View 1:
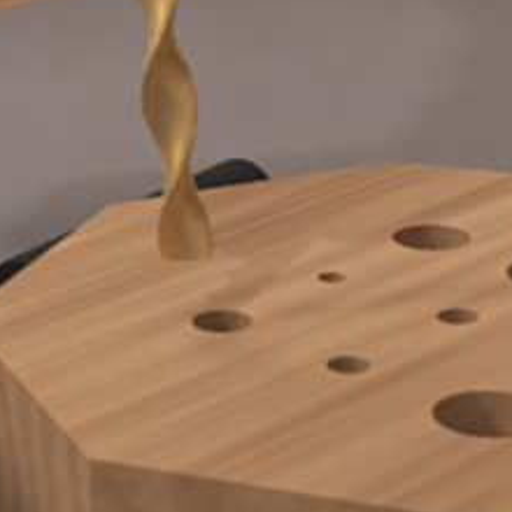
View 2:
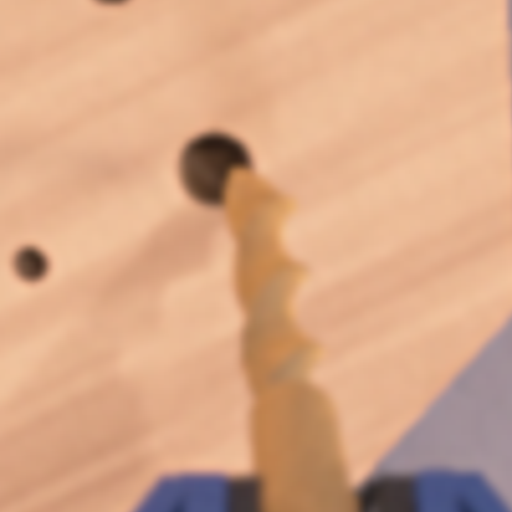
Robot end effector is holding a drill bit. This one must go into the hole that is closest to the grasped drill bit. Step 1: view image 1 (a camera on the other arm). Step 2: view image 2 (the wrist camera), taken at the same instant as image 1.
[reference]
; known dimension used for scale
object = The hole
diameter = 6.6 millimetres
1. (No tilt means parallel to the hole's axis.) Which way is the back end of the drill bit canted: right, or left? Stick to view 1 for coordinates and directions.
It's canted left.

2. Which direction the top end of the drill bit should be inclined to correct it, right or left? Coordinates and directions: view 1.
It should be inclined to the right.

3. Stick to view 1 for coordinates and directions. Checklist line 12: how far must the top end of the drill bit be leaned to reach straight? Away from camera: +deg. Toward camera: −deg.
-4°

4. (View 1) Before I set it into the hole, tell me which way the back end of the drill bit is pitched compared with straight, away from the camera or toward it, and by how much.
Away from the camera by 4°
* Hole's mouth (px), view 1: (222, 321)
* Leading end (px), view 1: (186, 257)
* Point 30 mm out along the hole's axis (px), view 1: (219, 43)
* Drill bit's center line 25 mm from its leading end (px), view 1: (159, 18)
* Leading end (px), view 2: (259, 193)
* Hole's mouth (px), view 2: (215, 169)
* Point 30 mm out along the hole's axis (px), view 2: (197, 270)
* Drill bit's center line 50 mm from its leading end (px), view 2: (300, 468)
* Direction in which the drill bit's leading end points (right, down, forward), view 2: [-0.08, -0.45, 0.89]
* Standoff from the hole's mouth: 7.8 mm
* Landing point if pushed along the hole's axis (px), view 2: (261, 170)
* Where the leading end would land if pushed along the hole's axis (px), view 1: (188, 325)

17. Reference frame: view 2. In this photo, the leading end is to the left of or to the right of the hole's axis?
Right

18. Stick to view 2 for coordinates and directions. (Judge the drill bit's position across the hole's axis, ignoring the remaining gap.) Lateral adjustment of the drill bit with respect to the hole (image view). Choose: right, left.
Left
